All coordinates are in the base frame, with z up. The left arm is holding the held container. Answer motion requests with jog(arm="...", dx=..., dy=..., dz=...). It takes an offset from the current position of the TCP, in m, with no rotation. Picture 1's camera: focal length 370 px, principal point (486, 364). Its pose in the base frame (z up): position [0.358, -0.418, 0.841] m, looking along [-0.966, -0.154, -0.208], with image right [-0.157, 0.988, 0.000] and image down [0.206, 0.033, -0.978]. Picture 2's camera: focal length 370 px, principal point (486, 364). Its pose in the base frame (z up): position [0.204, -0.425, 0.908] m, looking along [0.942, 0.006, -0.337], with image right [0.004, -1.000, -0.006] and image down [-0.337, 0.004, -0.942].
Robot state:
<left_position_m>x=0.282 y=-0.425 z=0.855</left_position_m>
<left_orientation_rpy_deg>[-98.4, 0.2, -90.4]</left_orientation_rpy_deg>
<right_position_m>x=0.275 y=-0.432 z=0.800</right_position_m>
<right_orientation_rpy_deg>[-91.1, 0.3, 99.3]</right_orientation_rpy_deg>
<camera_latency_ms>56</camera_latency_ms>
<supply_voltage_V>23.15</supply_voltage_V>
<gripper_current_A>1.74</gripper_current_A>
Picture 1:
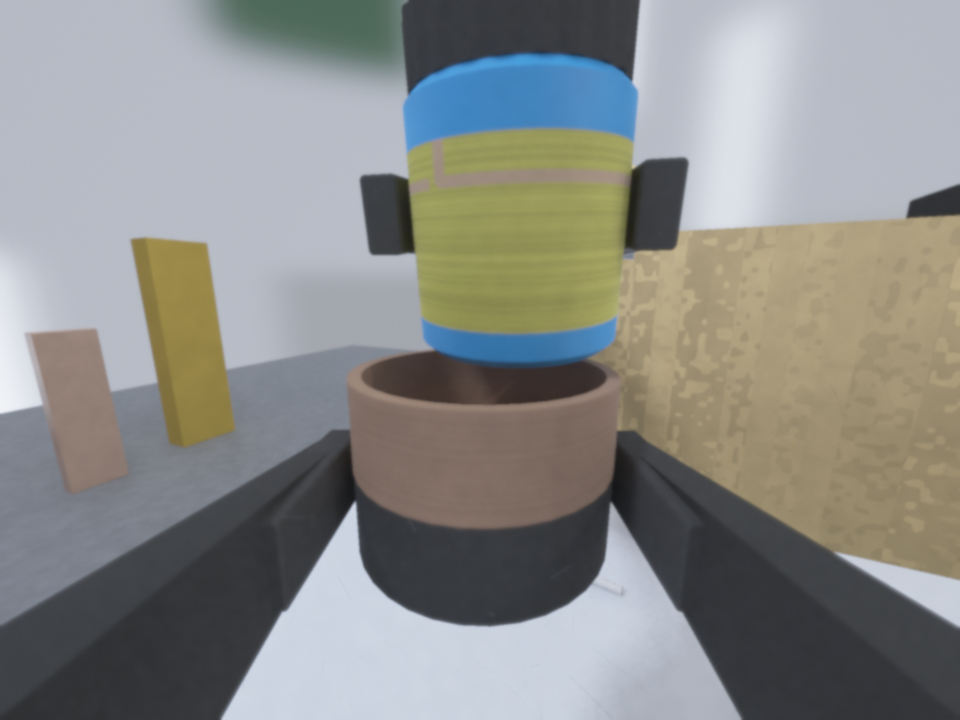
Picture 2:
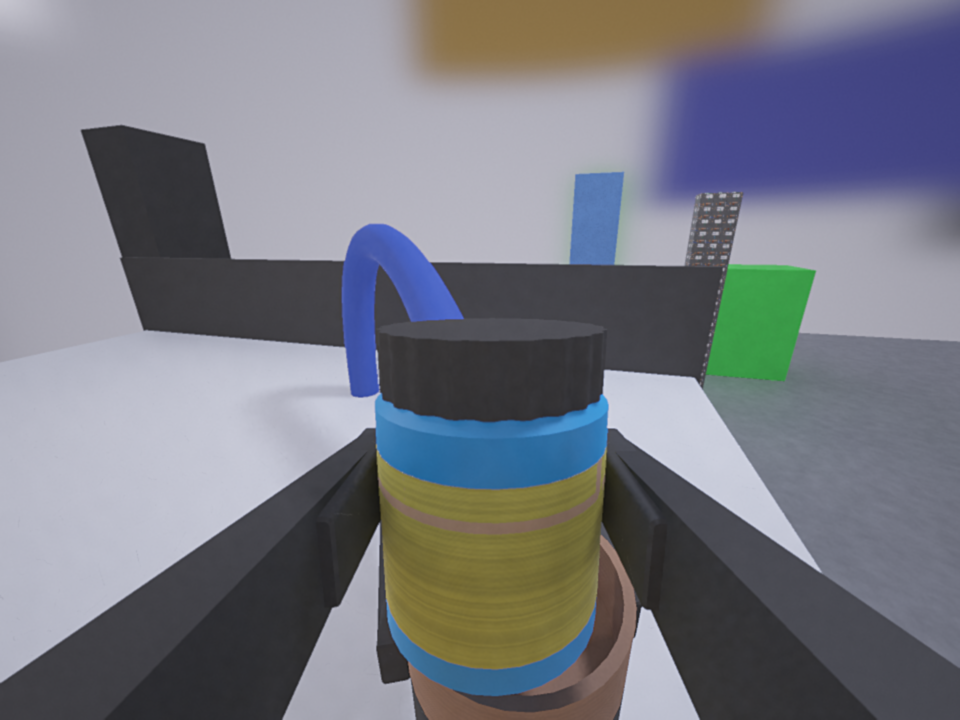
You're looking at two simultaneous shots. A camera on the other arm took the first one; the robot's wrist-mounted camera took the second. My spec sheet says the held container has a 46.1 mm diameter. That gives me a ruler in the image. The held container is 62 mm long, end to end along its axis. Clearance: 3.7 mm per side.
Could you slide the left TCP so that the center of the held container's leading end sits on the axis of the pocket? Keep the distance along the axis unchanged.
jog(arm="left", dx=0.010, dy=-0.007, dz=0.000)

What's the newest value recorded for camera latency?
56 ms
